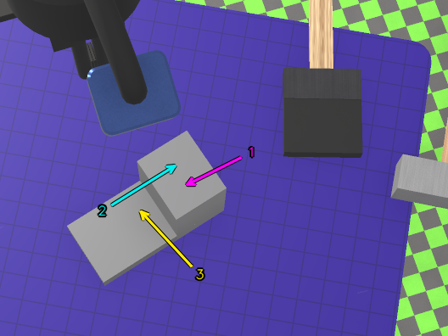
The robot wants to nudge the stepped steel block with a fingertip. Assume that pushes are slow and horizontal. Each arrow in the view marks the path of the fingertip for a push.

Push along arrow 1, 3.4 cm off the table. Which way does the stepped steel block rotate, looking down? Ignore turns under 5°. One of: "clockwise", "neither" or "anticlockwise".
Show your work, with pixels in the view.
The push goes from (240, 157) to (187, 184).
In the view, it goes mostly left.
The center of mass is at (167, 197).
The push's line passes through the center of mass.
Pushing left, through the center of mass, slides it with almost no turn.
Answer: neither
